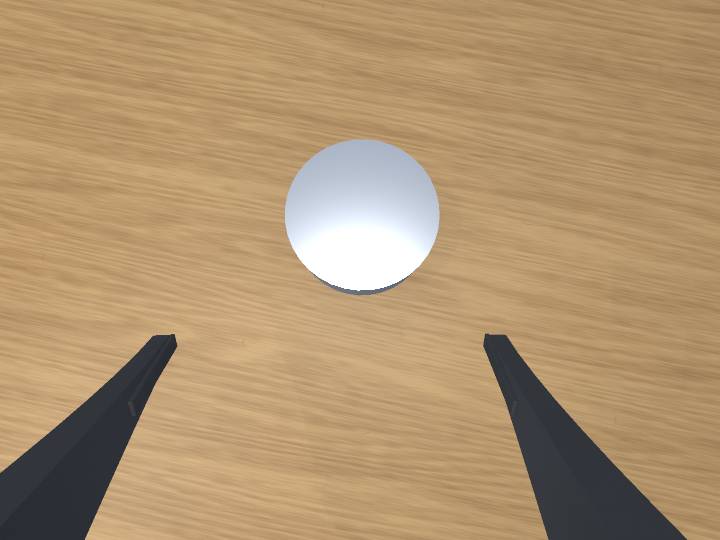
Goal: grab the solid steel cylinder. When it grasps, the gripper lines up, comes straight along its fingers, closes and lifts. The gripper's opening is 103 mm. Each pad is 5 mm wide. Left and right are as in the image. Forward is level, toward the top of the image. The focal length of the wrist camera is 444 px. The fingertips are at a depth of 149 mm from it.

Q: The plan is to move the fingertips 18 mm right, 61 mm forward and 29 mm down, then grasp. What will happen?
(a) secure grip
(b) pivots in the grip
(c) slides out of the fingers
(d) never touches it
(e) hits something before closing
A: d

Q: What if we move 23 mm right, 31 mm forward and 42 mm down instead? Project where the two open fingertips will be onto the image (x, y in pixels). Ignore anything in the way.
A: (272, 266) and (507, 266)

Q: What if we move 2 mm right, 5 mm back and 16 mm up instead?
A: (159, 358) and (506, 357)

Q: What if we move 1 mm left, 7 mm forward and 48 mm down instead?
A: (218, 321) and (450, 321)

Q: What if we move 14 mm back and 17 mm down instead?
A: (192, 376) and (472, 375)

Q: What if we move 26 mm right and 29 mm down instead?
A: (270, 337) and (527, 337)

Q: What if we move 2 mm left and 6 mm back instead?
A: (170, 358) and (479, 357)
